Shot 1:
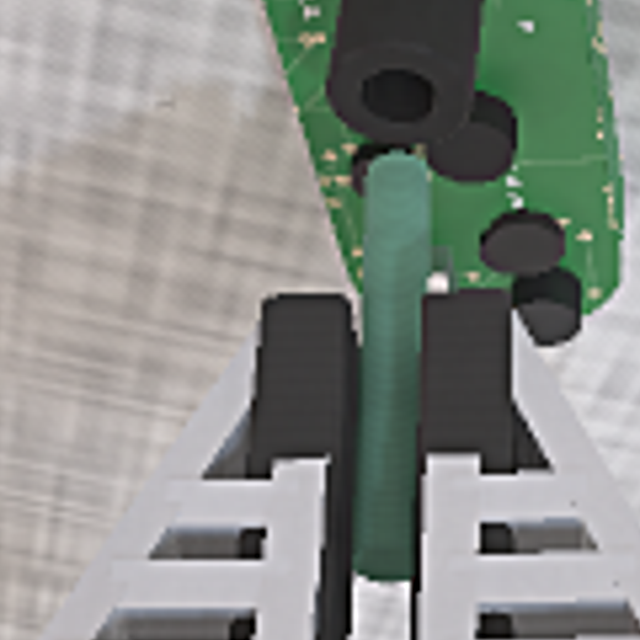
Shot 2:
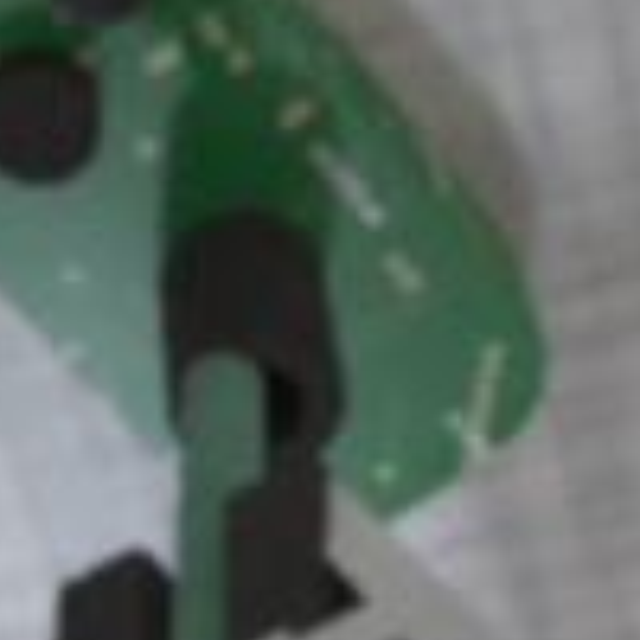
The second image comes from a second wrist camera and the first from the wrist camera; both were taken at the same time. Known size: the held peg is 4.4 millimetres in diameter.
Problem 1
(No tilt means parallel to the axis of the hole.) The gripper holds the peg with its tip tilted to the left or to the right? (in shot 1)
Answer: The tip is tilted to the left.

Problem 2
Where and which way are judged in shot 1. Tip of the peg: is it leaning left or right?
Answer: Left.

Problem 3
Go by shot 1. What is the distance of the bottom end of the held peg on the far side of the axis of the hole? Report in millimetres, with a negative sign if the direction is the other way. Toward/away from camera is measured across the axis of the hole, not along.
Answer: 4.1

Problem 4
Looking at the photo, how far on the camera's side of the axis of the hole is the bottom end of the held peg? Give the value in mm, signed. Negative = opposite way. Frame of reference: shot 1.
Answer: -4.1
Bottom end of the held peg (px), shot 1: (398, 174)
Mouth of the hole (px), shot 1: (398, 98)
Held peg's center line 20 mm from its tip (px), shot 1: (391, 406)
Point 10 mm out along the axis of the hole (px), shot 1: (383, 206)
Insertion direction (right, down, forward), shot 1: [0.05, -0.79, 0.61]
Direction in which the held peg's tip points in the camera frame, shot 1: [-0.02, -0.79, 0.61]
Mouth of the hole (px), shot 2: (257, 408)
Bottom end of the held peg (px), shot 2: (221, 388)
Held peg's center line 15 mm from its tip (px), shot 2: (219, 556)
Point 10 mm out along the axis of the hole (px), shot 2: (270, 508)
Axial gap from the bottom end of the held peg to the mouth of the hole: 3.3 mm
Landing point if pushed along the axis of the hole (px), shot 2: (218, 357)
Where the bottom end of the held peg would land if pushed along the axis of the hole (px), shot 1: (402, 139)
